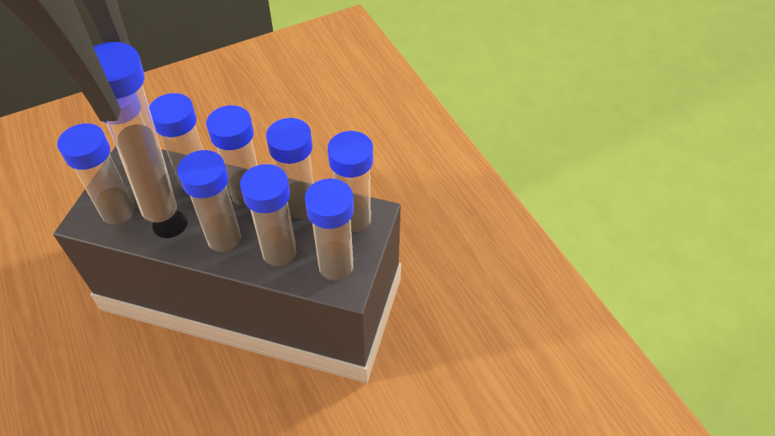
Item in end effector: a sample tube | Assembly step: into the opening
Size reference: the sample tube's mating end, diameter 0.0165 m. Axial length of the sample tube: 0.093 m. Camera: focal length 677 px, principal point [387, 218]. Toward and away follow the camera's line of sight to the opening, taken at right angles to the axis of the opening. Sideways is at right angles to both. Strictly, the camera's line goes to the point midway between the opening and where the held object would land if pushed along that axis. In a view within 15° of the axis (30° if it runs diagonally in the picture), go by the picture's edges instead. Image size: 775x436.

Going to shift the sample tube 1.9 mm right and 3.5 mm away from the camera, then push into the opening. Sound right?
No. Tilt the sample tube's tail end 3° left and 5° away from the camera, pivoting on its bottom. Then make that move, and slide it straight in.

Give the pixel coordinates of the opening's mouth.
[170, 223]

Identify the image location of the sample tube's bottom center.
[159, 208]

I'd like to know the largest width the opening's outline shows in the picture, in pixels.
36 px

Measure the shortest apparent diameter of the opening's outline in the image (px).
27 px

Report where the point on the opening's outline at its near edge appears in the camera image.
[175, 236]

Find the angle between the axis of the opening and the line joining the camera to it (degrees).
39°

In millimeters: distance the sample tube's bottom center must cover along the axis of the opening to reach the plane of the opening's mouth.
17.5 mm

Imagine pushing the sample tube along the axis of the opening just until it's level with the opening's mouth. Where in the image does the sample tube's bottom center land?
[168, 230]

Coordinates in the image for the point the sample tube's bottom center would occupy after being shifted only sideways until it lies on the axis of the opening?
[160, 202]

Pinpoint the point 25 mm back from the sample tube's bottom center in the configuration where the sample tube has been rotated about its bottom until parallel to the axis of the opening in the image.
[143, 174]
